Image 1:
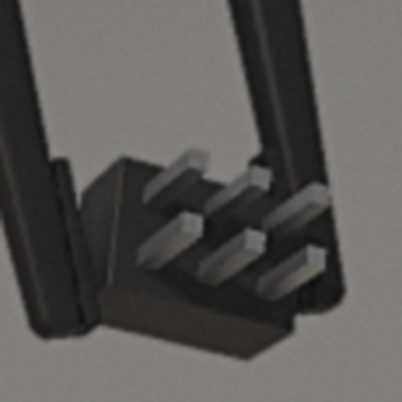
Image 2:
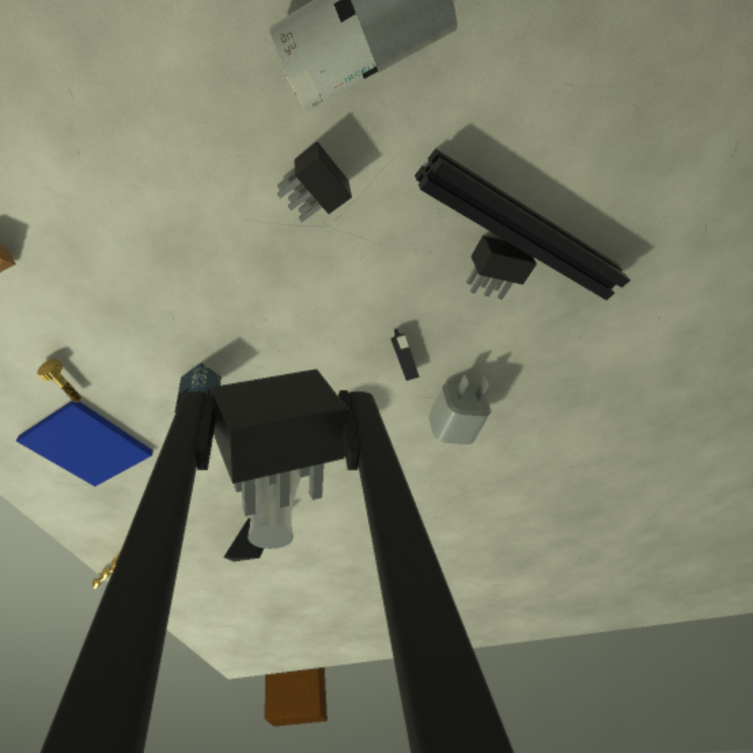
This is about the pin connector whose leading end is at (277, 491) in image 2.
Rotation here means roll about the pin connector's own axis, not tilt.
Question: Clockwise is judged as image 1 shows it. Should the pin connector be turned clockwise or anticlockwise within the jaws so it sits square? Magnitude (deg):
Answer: 18.6° anticlockwise
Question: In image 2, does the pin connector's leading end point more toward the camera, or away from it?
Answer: away
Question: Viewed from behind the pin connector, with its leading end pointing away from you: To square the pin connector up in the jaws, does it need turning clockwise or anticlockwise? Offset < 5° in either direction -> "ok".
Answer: clockwise
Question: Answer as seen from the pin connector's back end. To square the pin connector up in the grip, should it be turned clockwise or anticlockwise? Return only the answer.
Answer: clockwise
